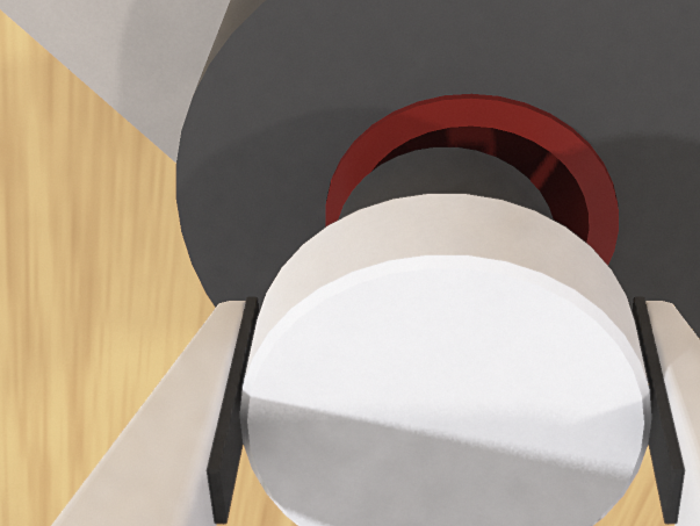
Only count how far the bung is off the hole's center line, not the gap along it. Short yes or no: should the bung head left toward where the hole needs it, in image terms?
No
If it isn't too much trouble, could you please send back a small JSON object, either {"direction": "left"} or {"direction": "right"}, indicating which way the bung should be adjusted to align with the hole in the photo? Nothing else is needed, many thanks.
{"direction": "right"}
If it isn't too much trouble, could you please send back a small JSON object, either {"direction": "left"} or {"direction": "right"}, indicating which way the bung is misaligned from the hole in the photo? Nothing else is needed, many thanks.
{"direction": "left"}
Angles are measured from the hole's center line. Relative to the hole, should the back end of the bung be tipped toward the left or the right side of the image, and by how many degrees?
Toward the left side, 2 degrees
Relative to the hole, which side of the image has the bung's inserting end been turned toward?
Left
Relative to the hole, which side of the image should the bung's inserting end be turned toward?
Right
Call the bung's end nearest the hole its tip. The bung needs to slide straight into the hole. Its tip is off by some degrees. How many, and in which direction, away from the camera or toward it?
6 degrees, away from the camera.
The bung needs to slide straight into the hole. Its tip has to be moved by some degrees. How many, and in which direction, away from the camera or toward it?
6 degrees, toward the camera.
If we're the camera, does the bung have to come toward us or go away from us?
away from us
